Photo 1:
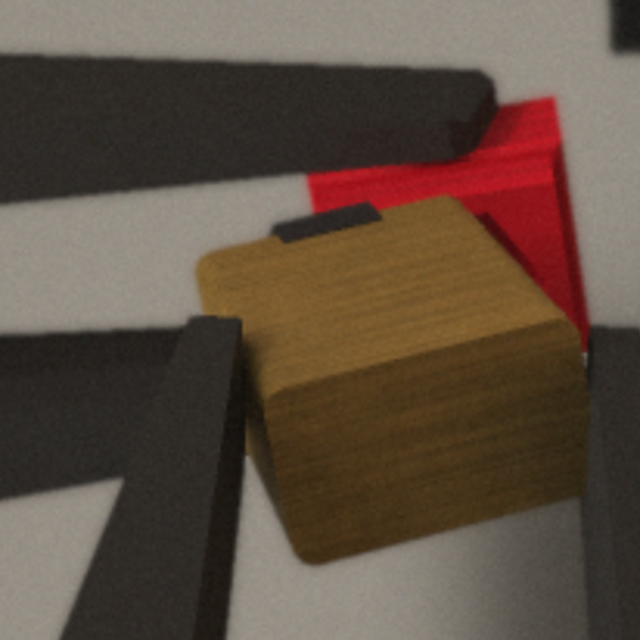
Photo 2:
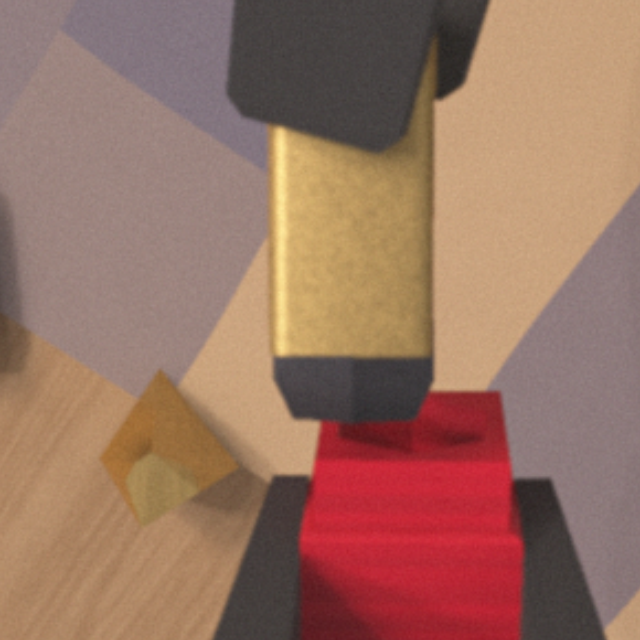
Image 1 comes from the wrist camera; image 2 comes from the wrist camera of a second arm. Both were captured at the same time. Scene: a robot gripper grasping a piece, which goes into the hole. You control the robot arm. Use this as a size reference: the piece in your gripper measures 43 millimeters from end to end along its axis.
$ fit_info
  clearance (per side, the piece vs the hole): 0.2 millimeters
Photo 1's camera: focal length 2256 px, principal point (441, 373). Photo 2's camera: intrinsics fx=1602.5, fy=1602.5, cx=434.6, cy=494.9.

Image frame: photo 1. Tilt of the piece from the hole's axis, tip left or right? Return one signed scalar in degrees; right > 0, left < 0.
-14
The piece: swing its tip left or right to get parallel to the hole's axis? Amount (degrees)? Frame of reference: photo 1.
right, 14°
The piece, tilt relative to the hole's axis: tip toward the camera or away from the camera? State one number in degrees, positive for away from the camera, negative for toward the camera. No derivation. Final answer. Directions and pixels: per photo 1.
3
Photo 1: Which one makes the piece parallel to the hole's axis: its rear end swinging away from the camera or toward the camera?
away
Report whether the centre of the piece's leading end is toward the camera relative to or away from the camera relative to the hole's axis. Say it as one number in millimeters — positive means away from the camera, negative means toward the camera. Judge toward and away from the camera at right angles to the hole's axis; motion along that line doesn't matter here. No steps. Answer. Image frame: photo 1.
-3.4
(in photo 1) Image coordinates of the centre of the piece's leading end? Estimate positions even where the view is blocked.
(326, 278)
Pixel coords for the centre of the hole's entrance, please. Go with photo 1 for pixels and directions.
(453, 297)
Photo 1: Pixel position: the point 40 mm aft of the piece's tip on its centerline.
(428, 431)
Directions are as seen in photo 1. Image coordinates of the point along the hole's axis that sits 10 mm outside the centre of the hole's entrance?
(454, 336)
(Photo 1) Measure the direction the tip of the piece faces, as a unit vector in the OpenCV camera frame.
[-0.25, -0.35, 0.90]
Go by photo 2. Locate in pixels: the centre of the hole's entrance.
(413, 423)
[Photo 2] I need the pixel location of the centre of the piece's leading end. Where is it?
(355, 417)
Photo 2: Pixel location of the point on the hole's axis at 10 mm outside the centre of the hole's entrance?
(414, 338)
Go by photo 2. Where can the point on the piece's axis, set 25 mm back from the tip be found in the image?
(356, 174)
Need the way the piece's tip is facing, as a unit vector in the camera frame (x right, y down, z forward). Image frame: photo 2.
[-0.01, 0.99, 0.14]
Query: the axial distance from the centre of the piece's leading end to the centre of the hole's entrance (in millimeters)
4.8 mm
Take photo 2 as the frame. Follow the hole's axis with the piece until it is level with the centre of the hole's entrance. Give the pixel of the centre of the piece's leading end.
(356, 460)
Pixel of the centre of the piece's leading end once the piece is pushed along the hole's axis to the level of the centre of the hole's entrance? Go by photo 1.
(328, 260)
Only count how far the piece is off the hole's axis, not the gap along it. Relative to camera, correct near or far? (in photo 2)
Far
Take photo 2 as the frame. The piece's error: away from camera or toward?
Toward the camera.
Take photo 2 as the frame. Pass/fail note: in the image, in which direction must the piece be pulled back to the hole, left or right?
Right
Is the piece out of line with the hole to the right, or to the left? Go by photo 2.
left
